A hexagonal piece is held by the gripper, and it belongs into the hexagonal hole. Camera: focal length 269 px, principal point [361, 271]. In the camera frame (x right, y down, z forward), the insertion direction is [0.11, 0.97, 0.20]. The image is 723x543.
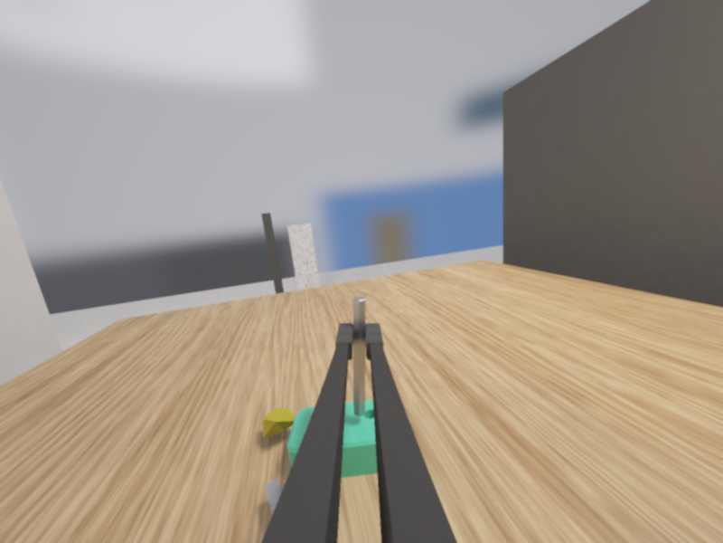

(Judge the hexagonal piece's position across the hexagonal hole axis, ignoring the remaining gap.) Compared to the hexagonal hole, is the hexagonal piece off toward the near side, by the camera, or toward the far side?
Toward the near side, 5.7 mm.
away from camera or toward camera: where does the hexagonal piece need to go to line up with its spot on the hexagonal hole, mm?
away from camera, 5.7 mm
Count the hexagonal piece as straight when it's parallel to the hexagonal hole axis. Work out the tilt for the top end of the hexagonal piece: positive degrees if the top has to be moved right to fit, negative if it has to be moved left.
-6°
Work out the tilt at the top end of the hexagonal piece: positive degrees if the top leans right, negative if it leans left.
+6°
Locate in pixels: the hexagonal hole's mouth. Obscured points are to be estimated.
[370, 414]
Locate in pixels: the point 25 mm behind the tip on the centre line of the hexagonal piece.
[359, 377]
